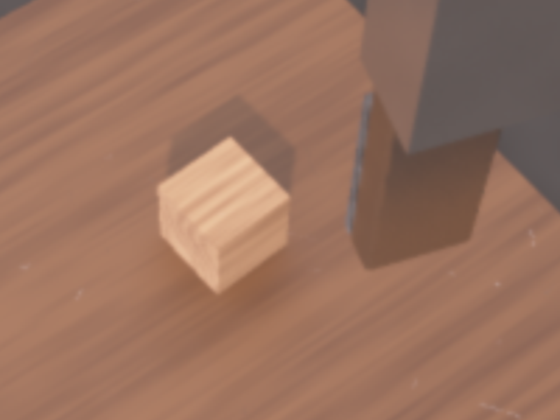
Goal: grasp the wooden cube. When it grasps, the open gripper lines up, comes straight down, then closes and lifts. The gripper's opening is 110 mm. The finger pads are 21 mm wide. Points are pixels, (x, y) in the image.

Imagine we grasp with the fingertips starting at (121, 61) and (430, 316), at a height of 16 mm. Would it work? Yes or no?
Yes
